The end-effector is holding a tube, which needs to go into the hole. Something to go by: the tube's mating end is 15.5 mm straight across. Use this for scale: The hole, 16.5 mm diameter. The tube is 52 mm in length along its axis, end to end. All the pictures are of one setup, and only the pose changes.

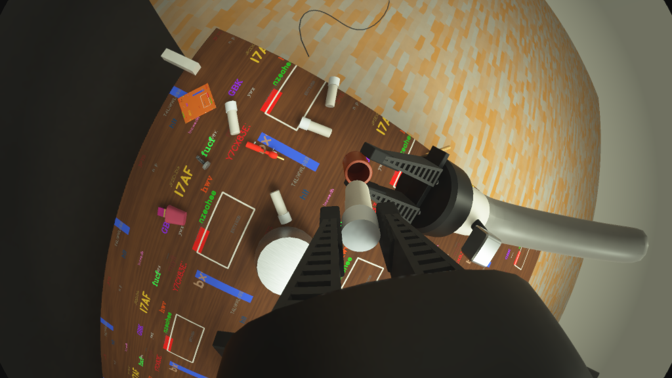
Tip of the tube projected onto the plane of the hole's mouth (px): (354, 180)
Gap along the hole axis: 18 mm

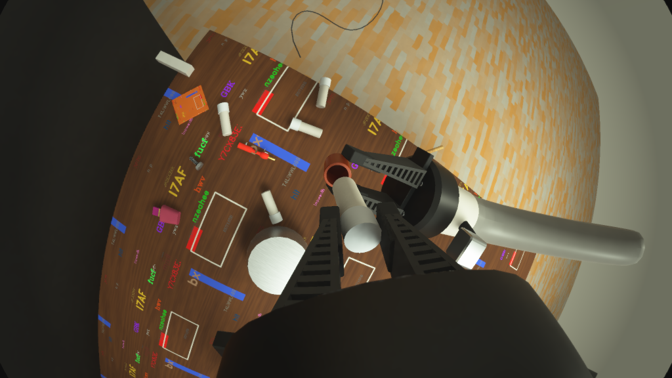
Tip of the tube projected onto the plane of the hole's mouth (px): (342, 175)
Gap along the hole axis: 21 mm

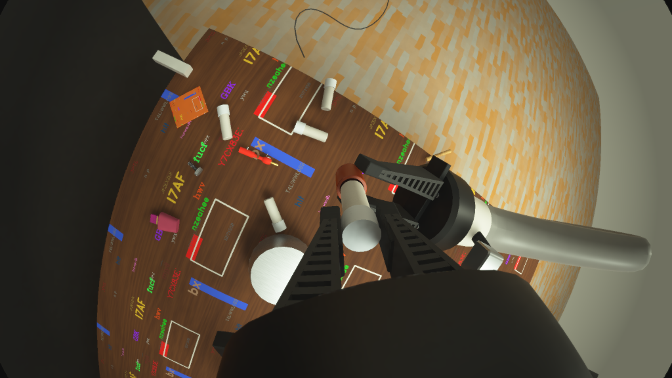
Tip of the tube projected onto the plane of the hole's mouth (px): (351, 189)
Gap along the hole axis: 2 mm
